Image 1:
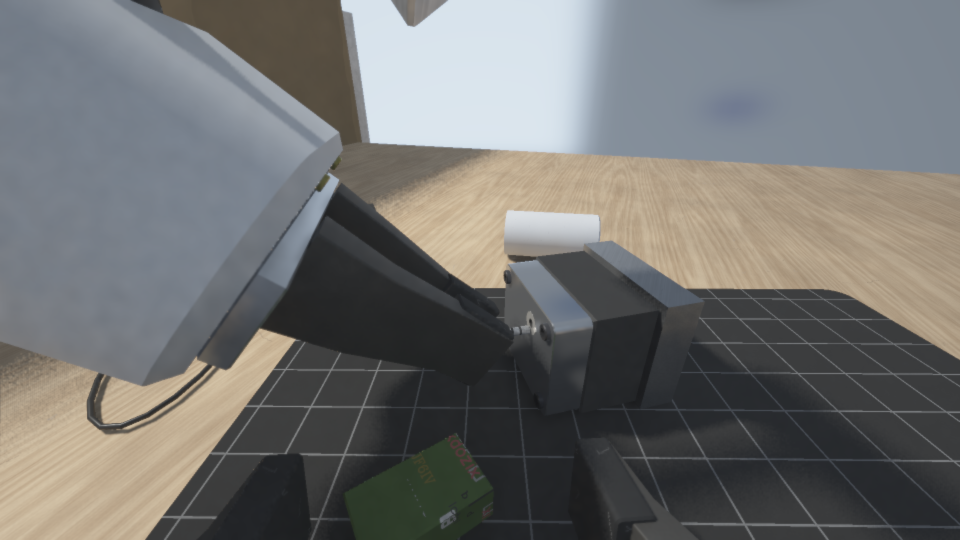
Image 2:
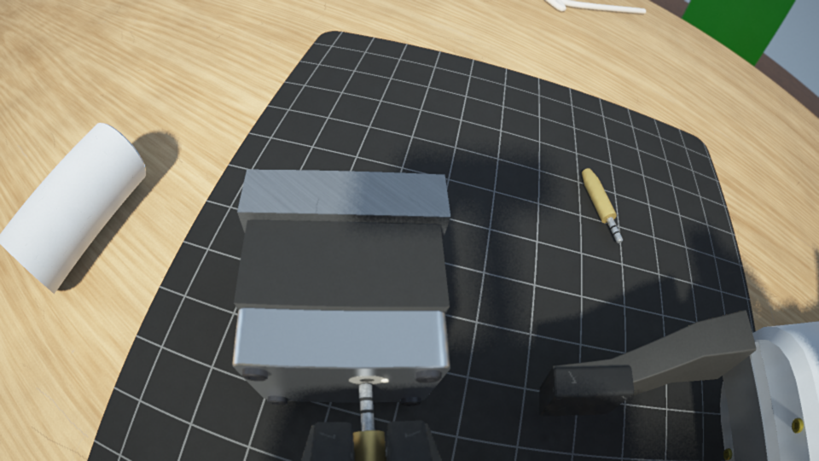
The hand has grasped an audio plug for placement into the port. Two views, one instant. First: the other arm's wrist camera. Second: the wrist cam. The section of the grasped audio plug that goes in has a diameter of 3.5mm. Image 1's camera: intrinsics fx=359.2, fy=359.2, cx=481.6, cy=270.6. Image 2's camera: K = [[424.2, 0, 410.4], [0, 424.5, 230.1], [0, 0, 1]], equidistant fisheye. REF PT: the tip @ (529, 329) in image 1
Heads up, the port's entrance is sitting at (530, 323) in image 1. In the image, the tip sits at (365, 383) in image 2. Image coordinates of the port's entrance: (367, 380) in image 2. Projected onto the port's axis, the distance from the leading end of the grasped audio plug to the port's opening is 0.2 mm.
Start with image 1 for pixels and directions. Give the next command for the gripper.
Tilt the audio plug's tail end 3° away from the camera, pivoting on its tip. Shift the audio plug 2.5 mm up in the image and 2.4 mm towards the camera. Then guide it straight in.
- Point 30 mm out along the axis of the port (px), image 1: (460, 334)
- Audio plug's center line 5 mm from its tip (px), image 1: (518, 330)
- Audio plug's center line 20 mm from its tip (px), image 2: (369, 454)
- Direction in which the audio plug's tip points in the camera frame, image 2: [-0.09, -0.81, 0.58]
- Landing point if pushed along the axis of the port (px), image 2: (365, 383)
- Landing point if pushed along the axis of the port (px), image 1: (530, 329)
